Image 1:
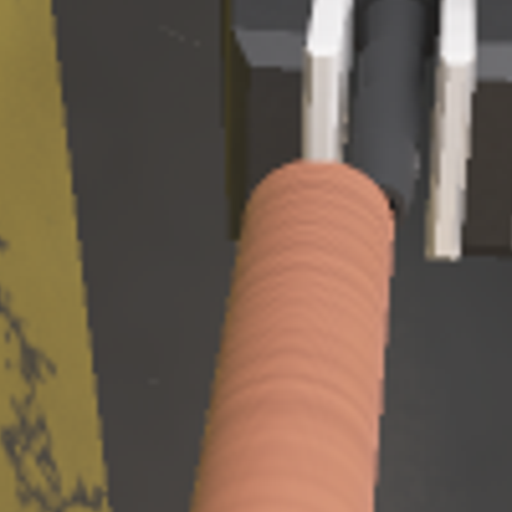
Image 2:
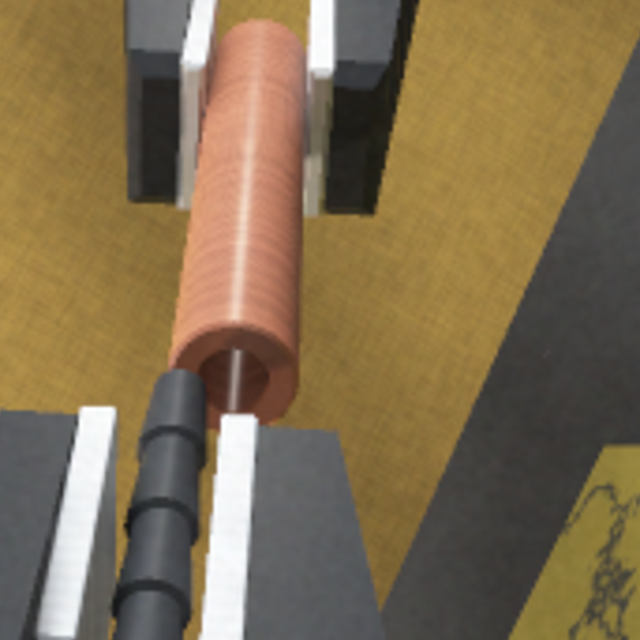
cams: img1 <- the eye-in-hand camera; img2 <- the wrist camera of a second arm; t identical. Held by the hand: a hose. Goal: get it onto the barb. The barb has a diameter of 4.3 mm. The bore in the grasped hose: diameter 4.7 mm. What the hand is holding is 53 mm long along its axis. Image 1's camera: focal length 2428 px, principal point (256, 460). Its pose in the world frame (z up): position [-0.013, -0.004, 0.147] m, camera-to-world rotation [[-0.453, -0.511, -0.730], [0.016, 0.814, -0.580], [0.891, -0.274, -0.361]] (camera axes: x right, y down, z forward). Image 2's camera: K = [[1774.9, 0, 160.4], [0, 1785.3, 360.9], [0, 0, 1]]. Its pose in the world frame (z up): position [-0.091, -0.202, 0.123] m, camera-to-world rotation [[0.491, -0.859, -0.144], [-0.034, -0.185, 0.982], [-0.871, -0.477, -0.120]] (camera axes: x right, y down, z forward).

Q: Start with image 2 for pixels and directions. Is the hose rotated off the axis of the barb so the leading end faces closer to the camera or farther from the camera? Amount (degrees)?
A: 2° closer

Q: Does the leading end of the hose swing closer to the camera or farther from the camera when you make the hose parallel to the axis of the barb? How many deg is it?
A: 2° farther

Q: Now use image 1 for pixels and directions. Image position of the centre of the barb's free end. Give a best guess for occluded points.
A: (378, 211)

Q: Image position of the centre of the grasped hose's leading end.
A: (318, 225)

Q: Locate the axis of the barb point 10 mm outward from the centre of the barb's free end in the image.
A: (370, 295)

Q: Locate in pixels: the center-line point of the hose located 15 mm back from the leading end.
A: (300, 367)

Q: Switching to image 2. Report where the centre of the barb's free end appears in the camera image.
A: (180, 391)

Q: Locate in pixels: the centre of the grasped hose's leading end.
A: (233, 381)

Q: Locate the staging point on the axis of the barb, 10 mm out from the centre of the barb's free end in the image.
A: (191, 307)

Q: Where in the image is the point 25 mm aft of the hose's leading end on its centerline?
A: (248, 206)

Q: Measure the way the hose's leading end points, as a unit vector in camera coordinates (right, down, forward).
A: [-0.08, 0.51, -0.86]

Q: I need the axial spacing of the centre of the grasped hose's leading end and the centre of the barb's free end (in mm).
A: 1.8

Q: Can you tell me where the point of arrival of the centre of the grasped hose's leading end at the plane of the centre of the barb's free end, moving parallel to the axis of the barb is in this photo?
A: (231, 397)

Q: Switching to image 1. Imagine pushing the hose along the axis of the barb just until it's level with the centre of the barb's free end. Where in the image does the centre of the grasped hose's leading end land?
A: (320, 210)

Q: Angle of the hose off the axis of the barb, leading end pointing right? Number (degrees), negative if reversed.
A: 0
